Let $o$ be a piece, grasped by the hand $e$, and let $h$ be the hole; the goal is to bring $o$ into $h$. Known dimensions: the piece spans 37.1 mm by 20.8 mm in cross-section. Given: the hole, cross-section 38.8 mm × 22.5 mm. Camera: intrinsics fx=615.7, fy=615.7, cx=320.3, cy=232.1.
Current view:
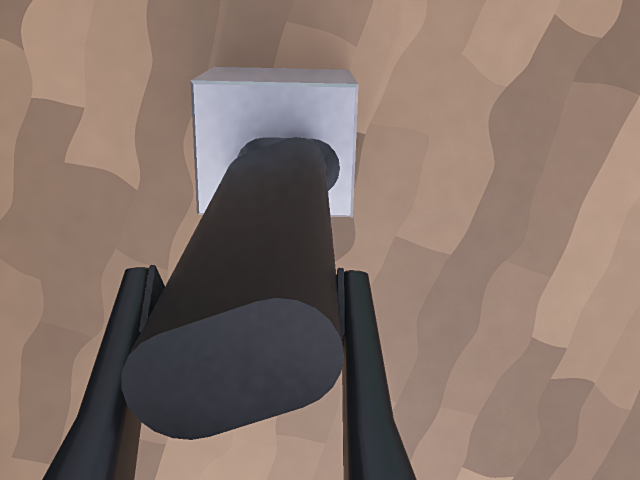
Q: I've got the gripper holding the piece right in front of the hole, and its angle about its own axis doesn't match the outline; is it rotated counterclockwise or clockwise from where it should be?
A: It's rotated 21.0° counterclockwise from where it should be.

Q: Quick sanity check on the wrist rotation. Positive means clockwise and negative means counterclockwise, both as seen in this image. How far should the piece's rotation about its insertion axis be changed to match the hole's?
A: 21.0°

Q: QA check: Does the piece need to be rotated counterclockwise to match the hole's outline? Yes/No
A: No

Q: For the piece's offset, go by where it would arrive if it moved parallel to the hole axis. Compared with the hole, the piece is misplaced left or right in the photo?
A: Left

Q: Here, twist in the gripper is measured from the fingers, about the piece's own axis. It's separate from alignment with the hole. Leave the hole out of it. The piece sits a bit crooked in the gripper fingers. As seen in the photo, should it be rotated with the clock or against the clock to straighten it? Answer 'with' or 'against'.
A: with

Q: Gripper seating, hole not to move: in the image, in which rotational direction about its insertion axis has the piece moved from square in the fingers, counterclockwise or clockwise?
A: Counterclockwise
